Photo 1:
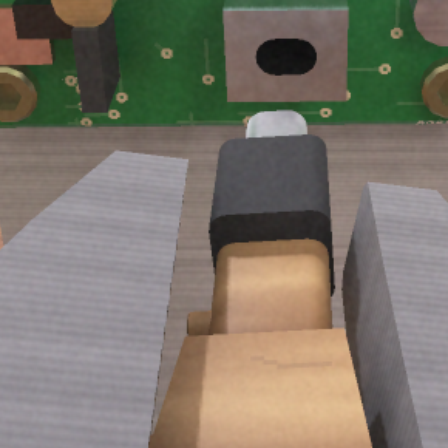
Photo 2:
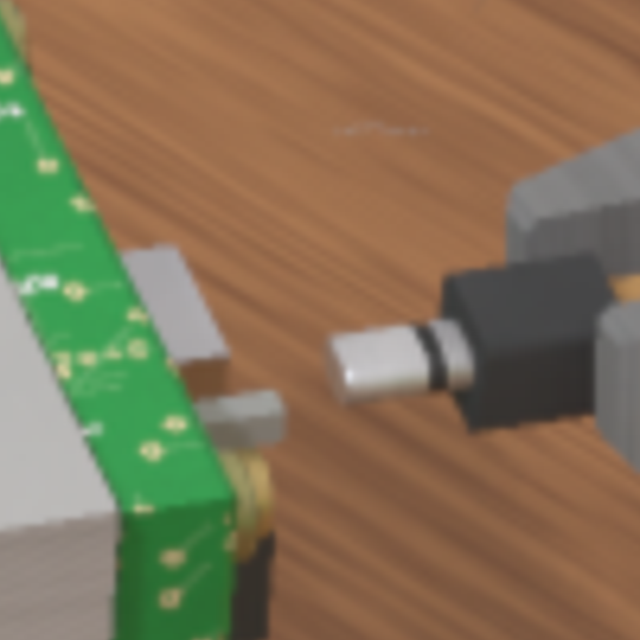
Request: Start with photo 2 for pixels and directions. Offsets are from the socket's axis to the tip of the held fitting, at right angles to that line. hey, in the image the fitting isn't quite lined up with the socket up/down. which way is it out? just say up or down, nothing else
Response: down
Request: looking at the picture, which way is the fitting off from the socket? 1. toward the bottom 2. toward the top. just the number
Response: 1
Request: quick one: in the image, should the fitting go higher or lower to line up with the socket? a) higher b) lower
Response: a
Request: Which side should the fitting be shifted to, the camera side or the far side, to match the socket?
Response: The camera side, 0.8 mm.
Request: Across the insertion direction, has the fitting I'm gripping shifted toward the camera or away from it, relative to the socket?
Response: It has shifted away from the camera.
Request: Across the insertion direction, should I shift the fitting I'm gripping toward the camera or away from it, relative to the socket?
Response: I should shift it toward the camera.
